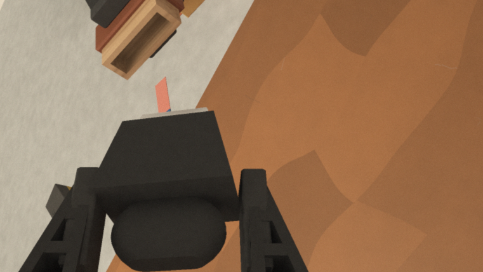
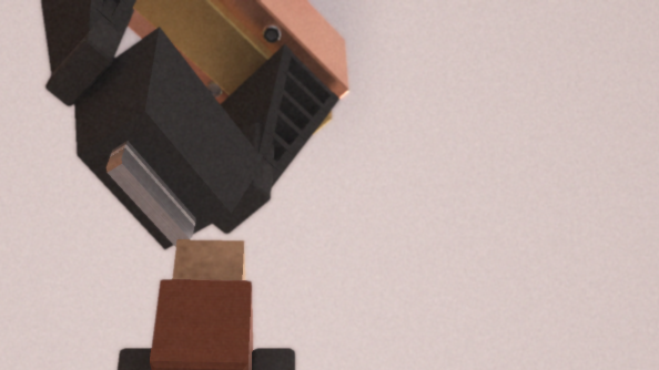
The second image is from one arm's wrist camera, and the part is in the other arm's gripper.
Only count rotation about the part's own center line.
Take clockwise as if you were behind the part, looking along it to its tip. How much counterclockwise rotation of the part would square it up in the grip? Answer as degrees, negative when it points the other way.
-11
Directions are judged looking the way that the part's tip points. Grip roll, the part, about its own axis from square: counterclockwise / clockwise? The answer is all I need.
counterclockwise
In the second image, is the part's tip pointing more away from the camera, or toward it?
toward
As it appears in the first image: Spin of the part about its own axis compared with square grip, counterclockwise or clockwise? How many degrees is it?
counterclockwise, 11 degrees
